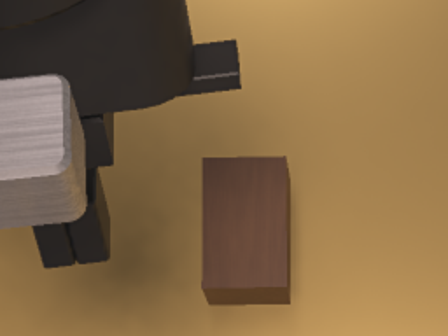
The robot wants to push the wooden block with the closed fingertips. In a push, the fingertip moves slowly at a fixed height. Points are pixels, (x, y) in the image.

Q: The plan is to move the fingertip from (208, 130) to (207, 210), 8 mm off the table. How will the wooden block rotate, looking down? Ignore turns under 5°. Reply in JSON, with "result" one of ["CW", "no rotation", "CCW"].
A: {"result": "CCW"}
